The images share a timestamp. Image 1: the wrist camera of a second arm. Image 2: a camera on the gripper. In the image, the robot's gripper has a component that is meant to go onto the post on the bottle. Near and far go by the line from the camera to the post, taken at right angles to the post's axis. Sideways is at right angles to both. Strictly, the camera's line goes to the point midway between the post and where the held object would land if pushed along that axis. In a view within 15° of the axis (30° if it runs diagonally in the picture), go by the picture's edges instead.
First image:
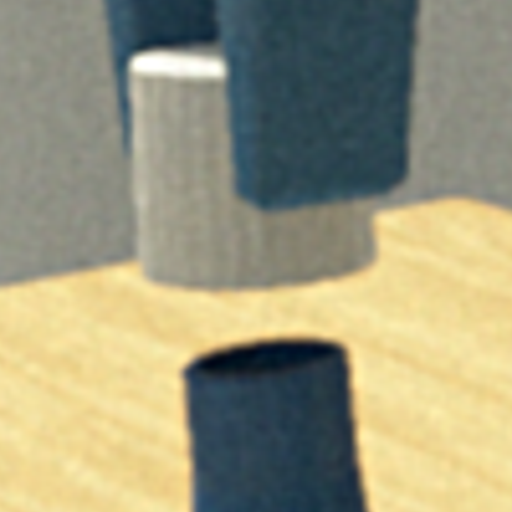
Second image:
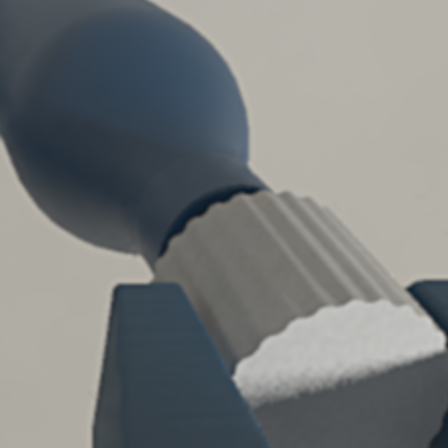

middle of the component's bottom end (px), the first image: (260, 266)
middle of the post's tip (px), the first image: (265, 357)
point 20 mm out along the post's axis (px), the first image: (246, 161)
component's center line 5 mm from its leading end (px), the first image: (257, 217)
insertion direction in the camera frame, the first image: [0.09, 1.00, 0.00]
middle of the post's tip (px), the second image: (231, 258)
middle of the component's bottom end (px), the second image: (254, 297)
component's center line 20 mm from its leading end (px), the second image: (326, 414)
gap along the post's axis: 9.4 mm
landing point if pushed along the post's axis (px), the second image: (224, 259)
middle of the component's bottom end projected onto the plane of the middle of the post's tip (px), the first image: (268, 358)
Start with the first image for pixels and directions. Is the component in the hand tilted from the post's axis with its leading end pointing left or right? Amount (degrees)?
left, 3°
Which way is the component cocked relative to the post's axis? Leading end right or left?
left
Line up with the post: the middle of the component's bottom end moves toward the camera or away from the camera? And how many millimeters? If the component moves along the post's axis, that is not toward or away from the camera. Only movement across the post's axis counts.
away, 0.8 mm
